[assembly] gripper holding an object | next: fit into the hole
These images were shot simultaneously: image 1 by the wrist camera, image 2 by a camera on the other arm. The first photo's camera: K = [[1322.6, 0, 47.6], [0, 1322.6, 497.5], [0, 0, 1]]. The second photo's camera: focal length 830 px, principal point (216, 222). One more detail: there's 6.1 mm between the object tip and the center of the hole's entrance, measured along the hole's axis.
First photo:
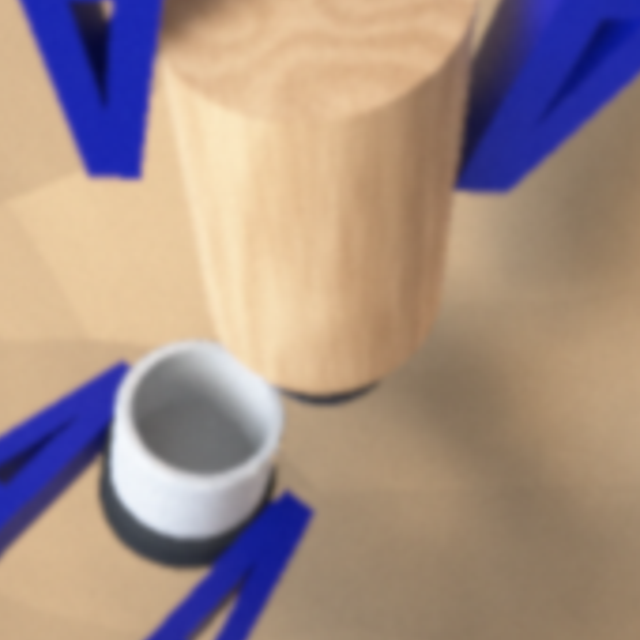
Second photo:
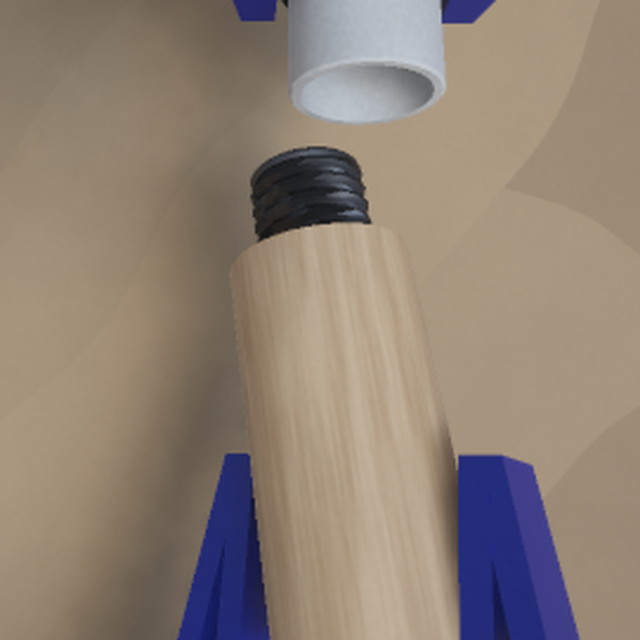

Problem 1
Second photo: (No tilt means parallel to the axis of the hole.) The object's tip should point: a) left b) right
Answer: b

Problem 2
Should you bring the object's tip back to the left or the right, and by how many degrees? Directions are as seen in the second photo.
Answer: The right, 7.7°

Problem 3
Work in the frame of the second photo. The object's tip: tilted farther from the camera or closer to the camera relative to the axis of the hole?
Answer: farther

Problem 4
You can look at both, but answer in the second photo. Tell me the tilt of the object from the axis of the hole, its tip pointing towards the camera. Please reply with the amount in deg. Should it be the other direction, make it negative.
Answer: -10.3

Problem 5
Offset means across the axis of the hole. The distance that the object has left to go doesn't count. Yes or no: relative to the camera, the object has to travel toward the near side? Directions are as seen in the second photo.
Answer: Yes

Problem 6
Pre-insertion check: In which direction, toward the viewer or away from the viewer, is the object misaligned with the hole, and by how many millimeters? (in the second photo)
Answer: Away from the viewer, 12.0 mm
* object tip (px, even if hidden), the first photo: (325, 346)
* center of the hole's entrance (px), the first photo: (201, 410)
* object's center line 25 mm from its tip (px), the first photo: (320, 234)
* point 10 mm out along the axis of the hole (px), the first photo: (211, 368)
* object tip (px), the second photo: (304, 174)
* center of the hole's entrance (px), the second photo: (366, 95)
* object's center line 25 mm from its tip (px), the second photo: (331, 343)
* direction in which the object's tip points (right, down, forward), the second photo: [-0.09, -0.88, 0.46]
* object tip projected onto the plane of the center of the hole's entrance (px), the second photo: (303, 133)
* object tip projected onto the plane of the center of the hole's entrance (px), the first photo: (315, 373)

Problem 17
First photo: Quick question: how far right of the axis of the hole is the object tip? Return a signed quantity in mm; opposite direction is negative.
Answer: +11.5

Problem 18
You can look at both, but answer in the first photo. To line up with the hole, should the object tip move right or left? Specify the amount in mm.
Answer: 11.5 mm left
